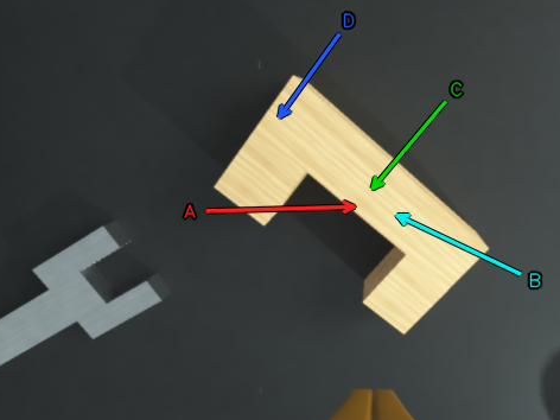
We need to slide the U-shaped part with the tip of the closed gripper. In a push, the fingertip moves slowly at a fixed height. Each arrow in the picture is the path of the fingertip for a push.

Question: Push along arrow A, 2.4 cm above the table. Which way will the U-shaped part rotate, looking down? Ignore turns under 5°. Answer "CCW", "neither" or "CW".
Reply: CW
